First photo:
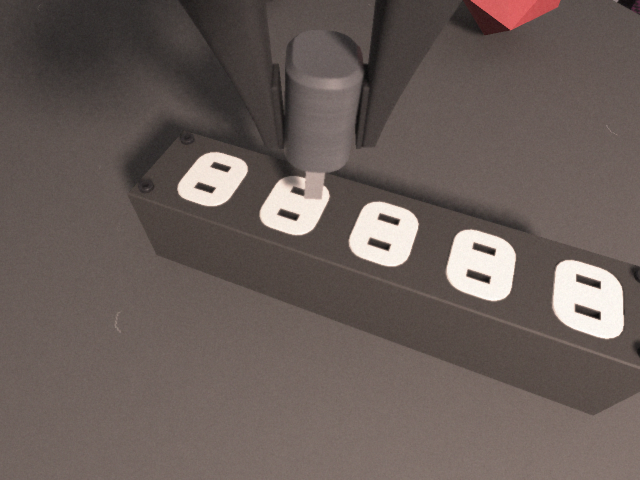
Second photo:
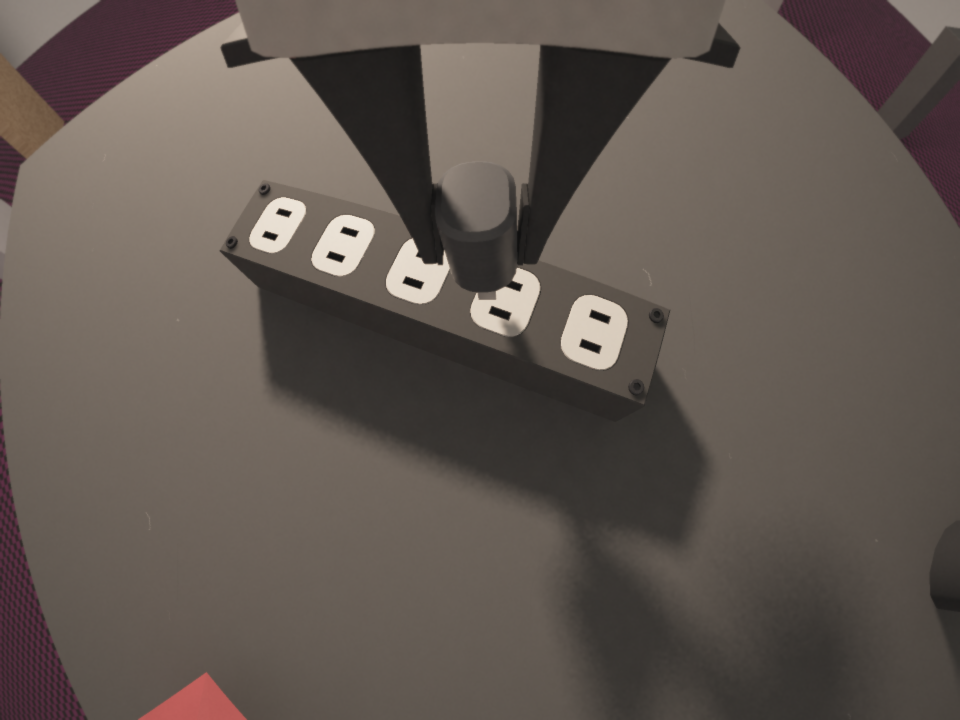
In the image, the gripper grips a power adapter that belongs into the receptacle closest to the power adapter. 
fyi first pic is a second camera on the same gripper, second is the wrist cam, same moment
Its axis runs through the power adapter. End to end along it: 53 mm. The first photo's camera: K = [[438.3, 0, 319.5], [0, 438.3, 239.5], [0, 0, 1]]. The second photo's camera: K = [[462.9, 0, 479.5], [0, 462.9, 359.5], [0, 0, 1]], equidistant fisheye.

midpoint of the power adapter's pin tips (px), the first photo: [313, 185]
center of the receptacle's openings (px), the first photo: [295, 203]
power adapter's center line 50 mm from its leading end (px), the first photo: [324, 61]
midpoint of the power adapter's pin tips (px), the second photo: [487, 282]
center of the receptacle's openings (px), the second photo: [505, 298]
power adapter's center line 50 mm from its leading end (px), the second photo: [475, 200]
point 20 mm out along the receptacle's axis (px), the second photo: [507, 276]
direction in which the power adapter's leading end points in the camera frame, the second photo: [0.08, 0.28, 0.96]
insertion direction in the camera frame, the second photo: [0.03, 0.26, 0.96]
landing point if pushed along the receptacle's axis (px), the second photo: [487, 295]
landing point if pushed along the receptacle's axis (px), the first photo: [312, 206]
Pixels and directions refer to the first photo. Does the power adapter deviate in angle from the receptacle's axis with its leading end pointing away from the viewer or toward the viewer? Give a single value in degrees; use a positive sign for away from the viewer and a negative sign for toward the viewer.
1
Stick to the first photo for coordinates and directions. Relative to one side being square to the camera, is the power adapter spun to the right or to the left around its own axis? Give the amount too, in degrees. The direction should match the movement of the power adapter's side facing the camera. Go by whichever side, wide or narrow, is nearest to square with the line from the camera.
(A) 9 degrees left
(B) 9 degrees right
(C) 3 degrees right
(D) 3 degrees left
C
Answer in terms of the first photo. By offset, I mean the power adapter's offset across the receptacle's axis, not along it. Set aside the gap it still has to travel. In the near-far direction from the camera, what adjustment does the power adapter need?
Move it farther from the camera.
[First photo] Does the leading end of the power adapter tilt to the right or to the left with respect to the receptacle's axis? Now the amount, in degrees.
left, 3 degrees
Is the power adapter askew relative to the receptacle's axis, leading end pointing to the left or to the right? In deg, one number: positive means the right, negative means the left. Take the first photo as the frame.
-3
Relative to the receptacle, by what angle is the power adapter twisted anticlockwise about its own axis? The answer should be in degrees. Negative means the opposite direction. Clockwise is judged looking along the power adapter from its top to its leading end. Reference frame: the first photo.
21
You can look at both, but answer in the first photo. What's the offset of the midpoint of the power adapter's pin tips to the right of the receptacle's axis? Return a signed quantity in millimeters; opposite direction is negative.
6.9
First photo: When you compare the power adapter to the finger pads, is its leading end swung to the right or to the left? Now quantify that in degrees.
left, 4 degrees
